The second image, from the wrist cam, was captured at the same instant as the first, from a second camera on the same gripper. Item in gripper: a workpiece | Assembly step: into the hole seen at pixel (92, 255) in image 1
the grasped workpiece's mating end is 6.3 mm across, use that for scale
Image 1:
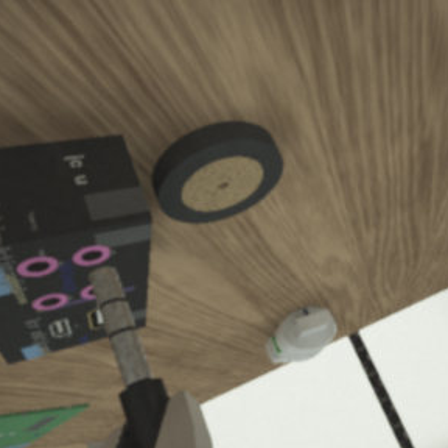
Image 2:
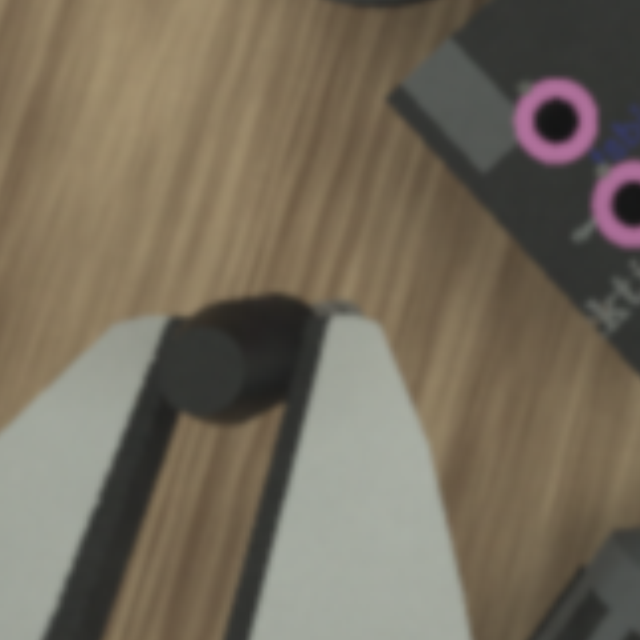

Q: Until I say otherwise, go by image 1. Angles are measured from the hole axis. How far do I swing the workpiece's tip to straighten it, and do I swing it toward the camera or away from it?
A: 2°, away from the camera
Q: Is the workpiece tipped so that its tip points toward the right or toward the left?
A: Its tip points toward the left.
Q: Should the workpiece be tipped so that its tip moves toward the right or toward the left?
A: Its tip should move toward the right.
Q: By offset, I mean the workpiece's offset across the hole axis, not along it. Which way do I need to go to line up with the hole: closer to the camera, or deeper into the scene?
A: Deeper into the scene.
